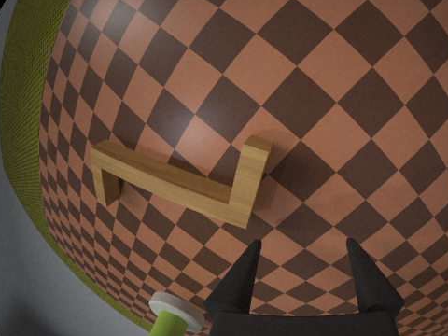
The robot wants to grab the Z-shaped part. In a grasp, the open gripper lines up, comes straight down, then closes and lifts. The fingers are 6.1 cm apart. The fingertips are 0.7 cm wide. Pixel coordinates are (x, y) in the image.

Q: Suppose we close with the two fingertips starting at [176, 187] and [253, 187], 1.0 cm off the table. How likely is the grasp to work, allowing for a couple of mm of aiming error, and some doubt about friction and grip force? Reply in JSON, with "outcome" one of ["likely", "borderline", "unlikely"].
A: {"outcome": "unlikely"}
